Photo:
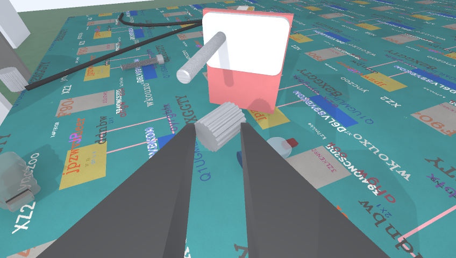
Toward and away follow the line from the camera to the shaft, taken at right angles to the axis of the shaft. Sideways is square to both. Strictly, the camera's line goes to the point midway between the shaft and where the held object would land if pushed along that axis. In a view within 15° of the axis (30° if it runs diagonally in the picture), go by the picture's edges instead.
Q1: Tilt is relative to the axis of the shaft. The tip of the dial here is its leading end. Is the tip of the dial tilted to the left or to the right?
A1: The tip is tilted to the right.
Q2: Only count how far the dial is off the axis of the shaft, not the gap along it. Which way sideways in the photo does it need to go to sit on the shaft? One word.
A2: left
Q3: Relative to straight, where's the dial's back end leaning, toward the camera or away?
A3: It's leaning away from the camera.
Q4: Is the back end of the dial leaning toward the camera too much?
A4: No
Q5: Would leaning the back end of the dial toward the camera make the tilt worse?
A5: No
